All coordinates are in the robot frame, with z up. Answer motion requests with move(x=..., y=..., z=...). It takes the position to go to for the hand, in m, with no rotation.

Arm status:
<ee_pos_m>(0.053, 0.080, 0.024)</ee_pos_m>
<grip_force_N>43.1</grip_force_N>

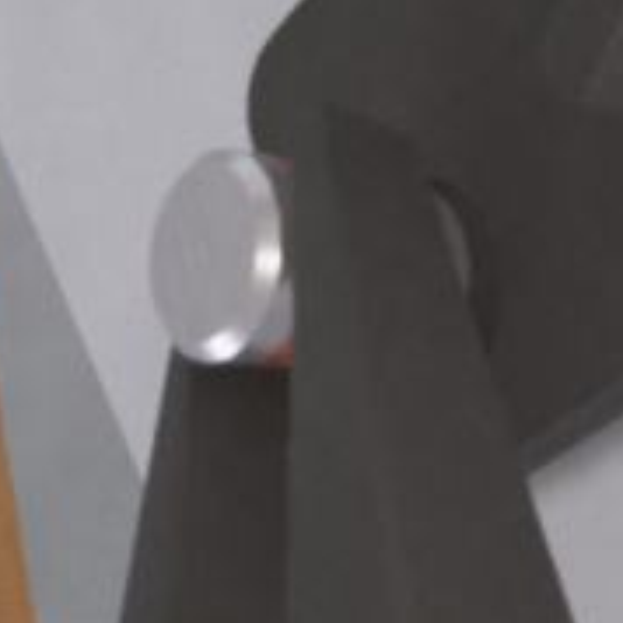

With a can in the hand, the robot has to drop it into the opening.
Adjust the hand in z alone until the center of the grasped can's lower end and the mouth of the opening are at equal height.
move(x=0.053, y=0.080, z=0.016)
